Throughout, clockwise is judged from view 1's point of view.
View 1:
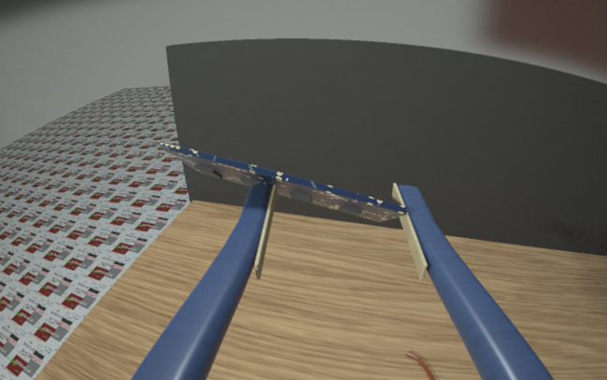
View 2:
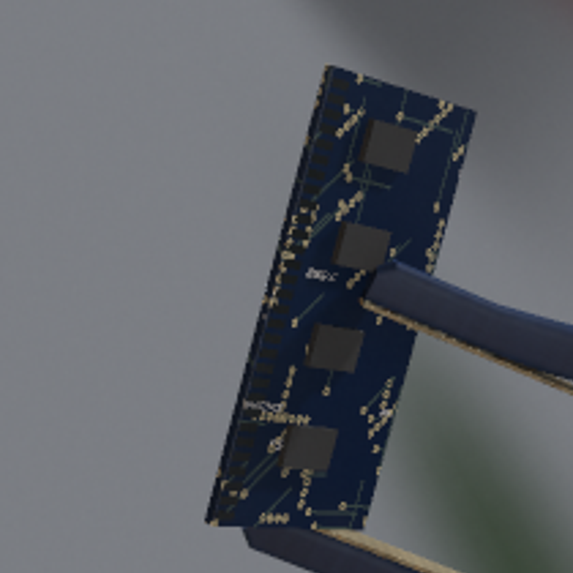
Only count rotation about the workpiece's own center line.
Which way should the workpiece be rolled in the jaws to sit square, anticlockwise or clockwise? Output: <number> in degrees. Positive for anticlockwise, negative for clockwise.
+15
